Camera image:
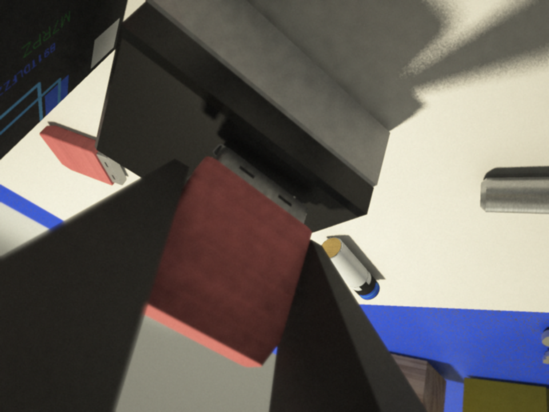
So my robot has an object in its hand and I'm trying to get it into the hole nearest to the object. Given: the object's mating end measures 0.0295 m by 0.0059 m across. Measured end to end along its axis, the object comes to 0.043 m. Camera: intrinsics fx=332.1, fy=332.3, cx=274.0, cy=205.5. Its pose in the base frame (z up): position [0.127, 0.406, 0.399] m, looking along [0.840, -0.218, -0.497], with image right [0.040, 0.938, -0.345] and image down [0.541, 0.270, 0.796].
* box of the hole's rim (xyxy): [212, 143, 304, 209]
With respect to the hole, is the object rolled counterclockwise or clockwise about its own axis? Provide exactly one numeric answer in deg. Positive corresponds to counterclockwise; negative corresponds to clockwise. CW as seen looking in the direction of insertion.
0
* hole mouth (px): (259, 178)
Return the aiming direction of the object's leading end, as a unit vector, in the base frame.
[0.12, -0.05, -0.99]
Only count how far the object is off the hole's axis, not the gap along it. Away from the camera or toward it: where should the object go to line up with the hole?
Away from it
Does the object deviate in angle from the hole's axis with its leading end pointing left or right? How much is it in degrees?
left, 1°
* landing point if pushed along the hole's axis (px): (267, 175)
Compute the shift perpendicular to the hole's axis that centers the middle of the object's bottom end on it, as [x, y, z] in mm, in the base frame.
[2.9, -2.7, 0.0]
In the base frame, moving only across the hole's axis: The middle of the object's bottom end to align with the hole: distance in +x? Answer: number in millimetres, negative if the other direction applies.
2.9
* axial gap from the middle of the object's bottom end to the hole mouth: 2.9 mm
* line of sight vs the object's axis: 50°
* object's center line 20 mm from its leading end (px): (237, 240)
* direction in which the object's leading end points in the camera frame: [0.30, -0.74, 0.60]
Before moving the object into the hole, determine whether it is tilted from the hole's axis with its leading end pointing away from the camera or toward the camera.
away
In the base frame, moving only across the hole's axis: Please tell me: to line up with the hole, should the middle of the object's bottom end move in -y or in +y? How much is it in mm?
-y, 2.7 mm
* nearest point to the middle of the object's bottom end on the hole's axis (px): (255, 186)
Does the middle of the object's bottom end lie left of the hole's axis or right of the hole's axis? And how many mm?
right, 1.7 mm
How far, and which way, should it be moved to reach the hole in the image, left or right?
1.7 mm left
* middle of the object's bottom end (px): (264, 183)
